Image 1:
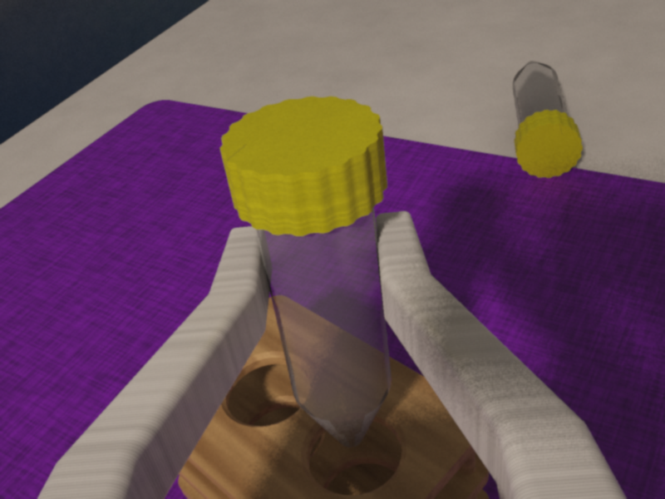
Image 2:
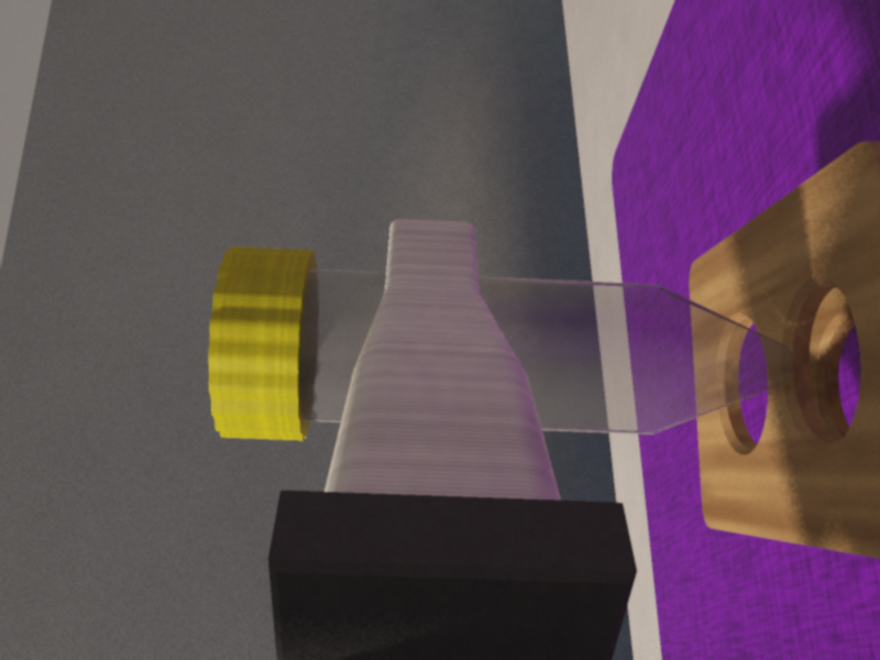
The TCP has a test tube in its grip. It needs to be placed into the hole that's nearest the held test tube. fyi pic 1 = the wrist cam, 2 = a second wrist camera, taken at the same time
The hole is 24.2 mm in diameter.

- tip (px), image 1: [350, 437]
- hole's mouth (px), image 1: [353, 448]
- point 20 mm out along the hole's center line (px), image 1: [341, 399]
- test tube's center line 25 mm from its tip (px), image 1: [339, 368]
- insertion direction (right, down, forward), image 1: [0.16, 0.76, 0.63]
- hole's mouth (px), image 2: [817, 363]
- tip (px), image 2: [785, 364]
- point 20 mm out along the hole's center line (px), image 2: [689, 365]
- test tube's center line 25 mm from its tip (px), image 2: [623, 358]
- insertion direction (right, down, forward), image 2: [1.00, -0.01, 0.04]
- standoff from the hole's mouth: 5 mm
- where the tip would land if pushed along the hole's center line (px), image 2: [818, 364]
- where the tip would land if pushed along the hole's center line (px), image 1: [353, 449]

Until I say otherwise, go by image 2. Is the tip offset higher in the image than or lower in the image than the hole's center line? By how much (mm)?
0 mm
